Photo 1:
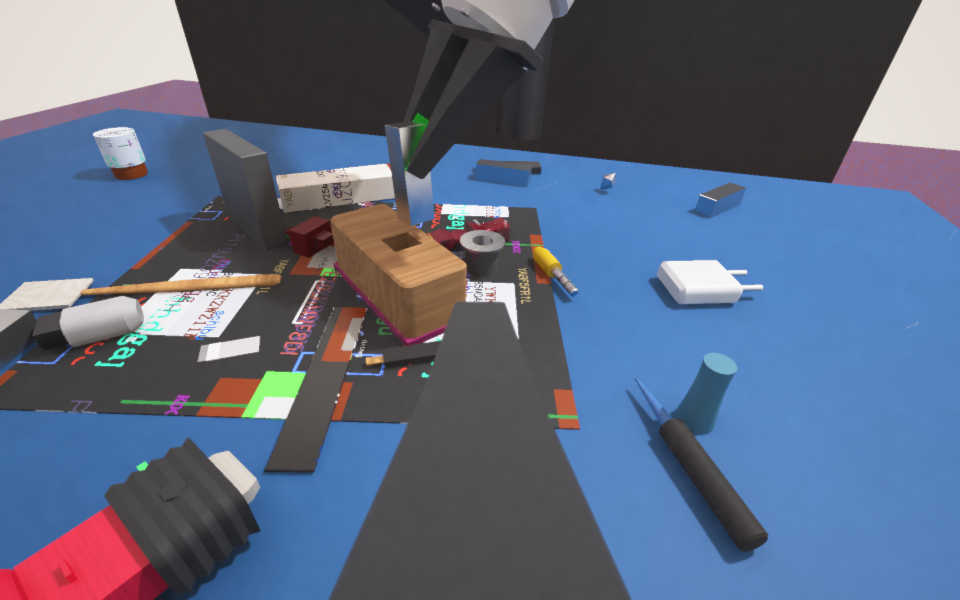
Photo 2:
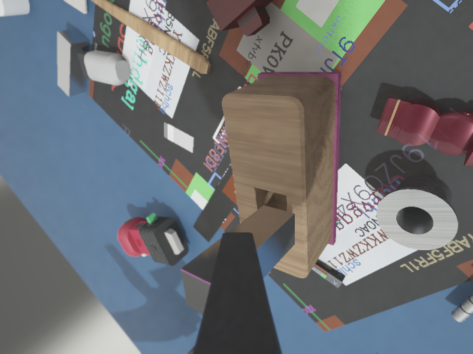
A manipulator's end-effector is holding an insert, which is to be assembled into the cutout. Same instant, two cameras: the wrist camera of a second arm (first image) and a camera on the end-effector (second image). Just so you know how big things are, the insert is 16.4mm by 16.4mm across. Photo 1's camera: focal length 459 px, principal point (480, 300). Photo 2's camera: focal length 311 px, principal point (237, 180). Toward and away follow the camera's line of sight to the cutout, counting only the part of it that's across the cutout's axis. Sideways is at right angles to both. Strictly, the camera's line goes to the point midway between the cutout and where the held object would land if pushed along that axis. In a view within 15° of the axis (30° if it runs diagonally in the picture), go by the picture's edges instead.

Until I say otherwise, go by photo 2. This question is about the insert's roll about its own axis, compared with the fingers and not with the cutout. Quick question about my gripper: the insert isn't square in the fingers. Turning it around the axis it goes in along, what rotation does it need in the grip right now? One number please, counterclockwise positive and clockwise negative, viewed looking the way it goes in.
-10°
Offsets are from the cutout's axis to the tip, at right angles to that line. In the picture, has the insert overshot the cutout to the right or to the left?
It has overshot to the right.
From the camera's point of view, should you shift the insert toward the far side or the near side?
The far side
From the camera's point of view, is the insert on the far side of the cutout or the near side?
The near side
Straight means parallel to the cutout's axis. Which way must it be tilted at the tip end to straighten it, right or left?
left
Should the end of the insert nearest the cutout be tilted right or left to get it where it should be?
left
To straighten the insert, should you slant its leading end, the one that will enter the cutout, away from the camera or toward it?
toward
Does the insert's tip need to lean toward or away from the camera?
It needs to lean toward the camera.
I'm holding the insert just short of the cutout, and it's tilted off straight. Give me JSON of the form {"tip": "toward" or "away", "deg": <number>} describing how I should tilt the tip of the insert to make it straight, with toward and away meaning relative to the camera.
{"tip": "toward", "deg": 5}
